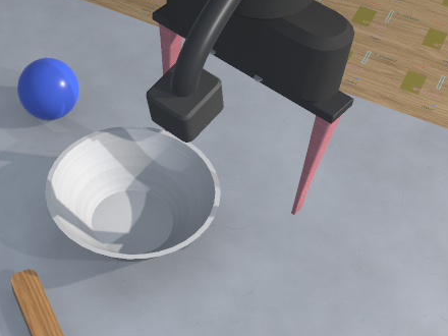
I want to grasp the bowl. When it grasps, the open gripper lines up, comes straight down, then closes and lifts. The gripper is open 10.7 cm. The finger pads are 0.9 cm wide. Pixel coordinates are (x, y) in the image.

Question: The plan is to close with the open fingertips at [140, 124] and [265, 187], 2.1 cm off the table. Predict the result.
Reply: The fingers miss it, and close on air.
